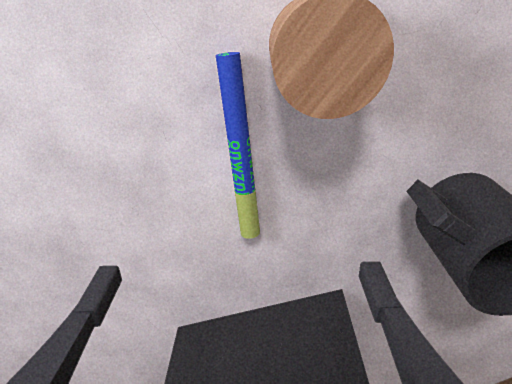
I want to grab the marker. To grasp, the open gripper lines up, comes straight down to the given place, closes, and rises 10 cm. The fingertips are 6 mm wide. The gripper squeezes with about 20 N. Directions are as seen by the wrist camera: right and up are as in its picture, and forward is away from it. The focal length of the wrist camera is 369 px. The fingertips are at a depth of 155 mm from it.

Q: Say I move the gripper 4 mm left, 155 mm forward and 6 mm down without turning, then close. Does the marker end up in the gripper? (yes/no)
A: no

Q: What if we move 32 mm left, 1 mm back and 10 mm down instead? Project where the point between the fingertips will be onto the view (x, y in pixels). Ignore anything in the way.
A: (162, 296)

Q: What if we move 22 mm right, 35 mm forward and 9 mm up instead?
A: (285, 238)

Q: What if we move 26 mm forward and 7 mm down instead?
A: (241, 274)

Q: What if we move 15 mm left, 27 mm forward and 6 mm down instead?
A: (211, 271)

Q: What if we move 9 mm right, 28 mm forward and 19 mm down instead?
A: (260, 297)

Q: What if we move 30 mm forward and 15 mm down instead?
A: (242, 288)

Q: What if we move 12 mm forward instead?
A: (240, 265)
